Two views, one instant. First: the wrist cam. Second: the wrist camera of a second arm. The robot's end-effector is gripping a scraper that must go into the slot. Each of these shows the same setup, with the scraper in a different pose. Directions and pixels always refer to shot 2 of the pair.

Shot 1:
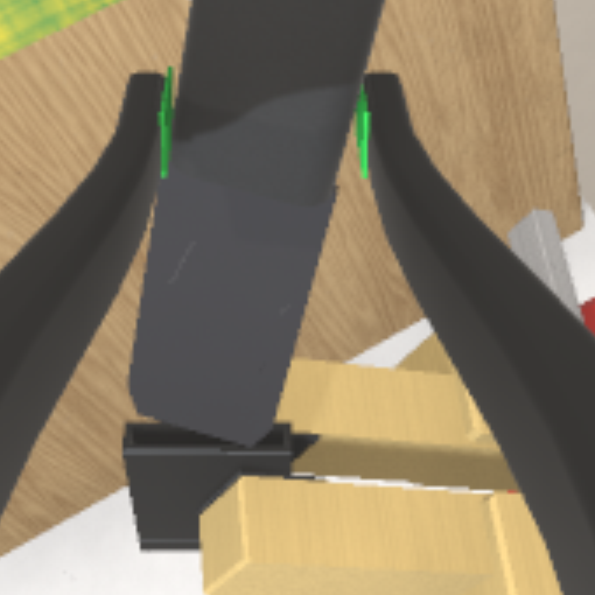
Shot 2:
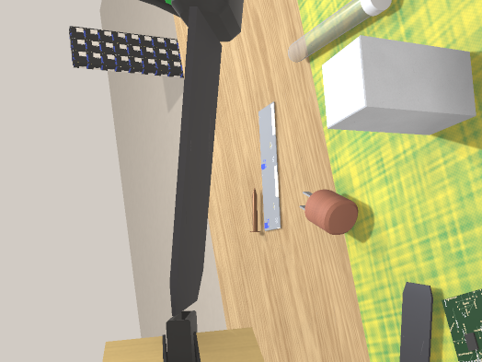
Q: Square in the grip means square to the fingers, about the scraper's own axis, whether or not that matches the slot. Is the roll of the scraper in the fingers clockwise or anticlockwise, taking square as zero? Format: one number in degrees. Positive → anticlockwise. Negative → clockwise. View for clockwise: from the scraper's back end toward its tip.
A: -11

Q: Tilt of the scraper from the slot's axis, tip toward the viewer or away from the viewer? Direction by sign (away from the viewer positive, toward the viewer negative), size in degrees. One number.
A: 10

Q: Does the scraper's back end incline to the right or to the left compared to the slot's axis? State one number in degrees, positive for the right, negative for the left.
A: 7

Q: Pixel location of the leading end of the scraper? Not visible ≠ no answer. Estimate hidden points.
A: (185, 307)

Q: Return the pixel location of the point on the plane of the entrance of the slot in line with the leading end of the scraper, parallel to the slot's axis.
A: (185, 314)

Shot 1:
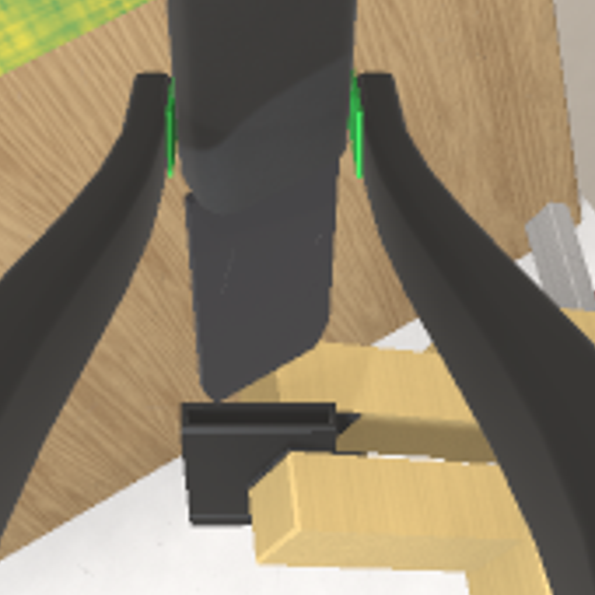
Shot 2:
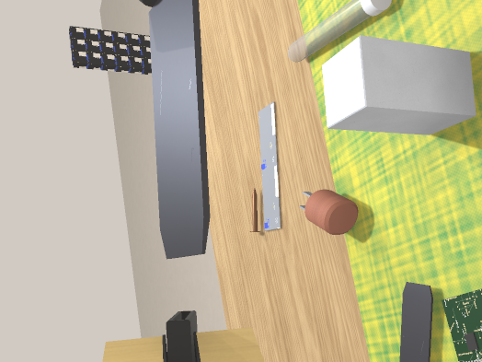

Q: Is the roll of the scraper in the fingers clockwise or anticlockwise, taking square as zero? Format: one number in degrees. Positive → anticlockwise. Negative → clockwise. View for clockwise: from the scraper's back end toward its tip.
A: 30

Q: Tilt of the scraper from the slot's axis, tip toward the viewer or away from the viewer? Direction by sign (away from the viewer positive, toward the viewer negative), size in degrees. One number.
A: 0

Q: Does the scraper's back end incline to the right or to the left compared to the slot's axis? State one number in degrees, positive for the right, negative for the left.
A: 0

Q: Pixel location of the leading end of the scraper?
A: (184, 256)

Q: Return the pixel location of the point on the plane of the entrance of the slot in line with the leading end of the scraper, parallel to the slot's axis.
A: (187, 315)

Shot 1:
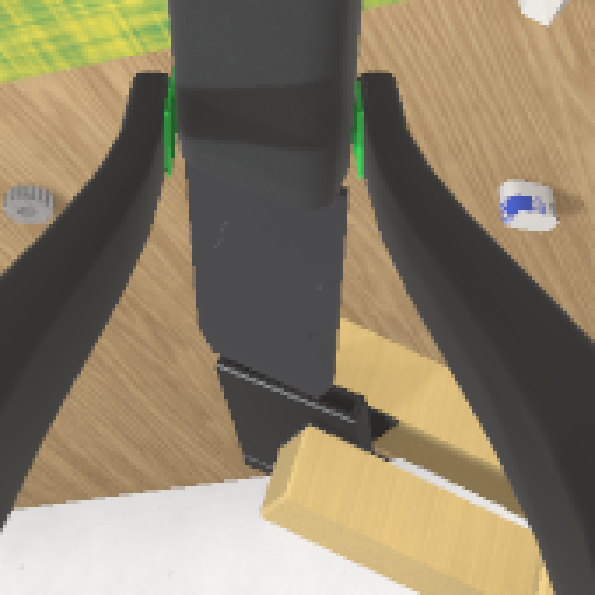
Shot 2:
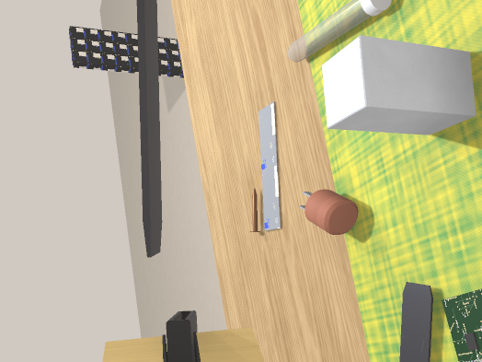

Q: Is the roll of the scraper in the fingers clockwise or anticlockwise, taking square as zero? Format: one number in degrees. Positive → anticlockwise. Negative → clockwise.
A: -24

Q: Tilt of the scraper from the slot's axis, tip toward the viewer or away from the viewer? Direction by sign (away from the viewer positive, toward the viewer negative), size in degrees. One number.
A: 6

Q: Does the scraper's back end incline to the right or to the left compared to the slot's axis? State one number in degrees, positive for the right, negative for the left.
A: 2

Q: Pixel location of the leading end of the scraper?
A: (154, 254)

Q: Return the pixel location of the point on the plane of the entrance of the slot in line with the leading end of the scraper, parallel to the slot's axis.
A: (157, 316)
